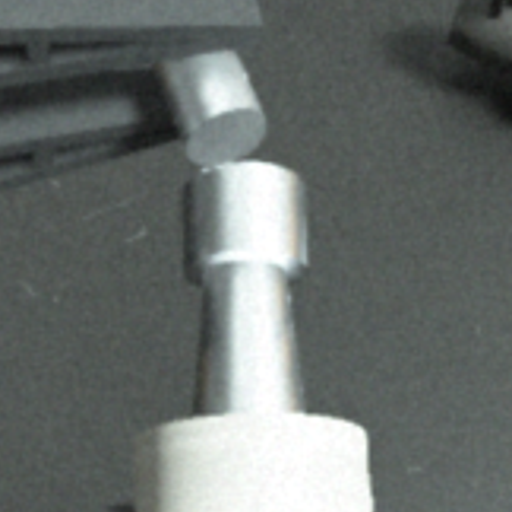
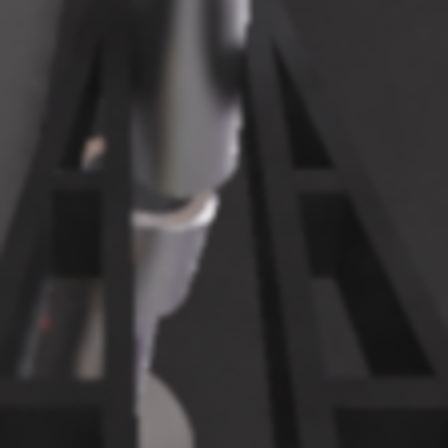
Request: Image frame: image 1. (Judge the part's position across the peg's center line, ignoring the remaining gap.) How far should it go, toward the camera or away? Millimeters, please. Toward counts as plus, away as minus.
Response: +4 mm
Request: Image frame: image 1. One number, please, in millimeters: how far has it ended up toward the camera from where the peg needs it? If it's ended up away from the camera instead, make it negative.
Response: -4 mm
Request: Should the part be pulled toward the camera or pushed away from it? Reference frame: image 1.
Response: pulled
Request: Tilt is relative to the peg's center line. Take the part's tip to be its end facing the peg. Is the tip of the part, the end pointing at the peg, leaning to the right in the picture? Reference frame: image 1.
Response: Yes
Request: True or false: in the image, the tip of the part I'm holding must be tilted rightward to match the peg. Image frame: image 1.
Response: False
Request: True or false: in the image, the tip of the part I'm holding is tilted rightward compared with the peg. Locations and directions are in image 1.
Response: True
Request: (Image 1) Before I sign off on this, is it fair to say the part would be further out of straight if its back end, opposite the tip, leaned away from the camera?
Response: Yes
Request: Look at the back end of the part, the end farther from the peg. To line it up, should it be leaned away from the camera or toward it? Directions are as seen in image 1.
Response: Toward it
